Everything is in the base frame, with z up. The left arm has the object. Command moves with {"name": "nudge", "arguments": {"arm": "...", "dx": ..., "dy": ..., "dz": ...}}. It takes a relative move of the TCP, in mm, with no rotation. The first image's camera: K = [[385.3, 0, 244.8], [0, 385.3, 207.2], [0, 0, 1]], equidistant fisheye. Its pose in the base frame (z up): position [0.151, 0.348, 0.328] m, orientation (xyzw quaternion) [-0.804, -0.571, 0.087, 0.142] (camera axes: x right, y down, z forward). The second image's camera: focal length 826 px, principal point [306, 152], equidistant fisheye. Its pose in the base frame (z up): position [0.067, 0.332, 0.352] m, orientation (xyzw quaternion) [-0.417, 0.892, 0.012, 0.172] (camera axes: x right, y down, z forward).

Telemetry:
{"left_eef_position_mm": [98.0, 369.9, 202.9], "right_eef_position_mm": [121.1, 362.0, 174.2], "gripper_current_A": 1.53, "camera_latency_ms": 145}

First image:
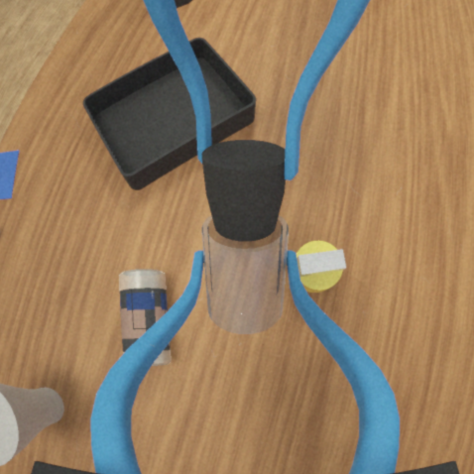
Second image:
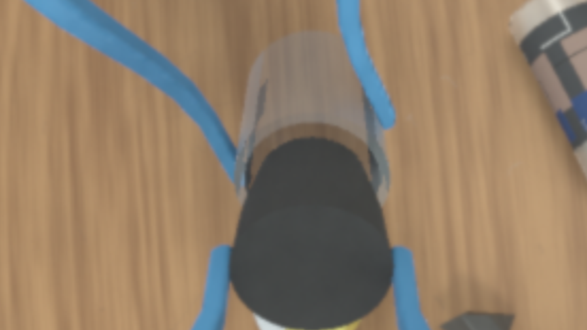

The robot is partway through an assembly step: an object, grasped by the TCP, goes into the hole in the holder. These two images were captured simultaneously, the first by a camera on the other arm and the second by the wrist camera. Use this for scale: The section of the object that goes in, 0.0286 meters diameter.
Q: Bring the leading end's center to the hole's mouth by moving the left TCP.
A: {"name": "nudge", "arguments": {"arm": "left", "dx": 0.7, "dy": -0.2, "dz": -0.9}}
